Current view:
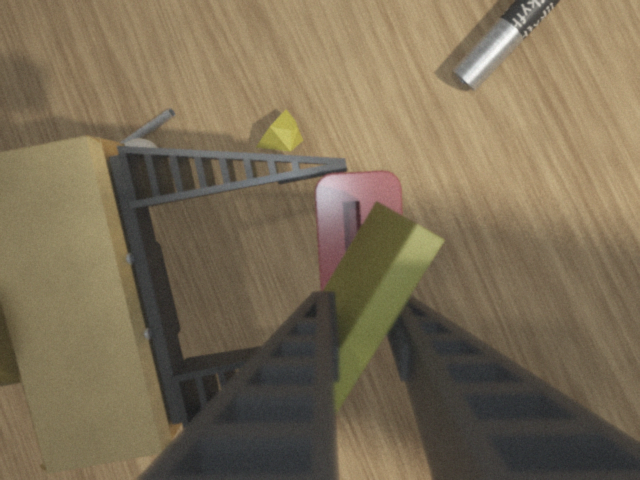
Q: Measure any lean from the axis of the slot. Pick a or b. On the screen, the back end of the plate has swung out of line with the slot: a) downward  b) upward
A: a
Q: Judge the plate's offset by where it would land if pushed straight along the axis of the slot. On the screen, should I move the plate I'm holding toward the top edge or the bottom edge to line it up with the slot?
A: bottom
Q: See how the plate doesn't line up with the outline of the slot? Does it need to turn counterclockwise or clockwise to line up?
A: counterclockwise
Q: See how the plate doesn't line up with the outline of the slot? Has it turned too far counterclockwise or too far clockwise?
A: clockwise
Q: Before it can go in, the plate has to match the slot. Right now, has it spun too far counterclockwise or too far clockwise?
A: clockwise
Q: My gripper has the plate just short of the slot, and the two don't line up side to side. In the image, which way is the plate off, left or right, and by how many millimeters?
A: Left, 2.7 mm
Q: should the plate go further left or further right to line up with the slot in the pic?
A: further right
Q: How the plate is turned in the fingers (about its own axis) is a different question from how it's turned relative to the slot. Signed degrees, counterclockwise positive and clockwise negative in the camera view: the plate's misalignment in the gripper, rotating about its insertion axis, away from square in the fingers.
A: -31°
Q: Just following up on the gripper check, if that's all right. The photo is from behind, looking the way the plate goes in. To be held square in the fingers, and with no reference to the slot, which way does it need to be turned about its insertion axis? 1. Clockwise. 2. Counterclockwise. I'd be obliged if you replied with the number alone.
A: 2
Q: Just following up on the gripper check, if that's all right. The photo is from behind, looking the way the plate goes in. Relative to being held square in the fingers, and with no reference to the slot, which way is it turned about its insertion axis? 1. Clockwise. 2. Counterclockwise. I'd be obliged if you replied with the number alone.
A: 1
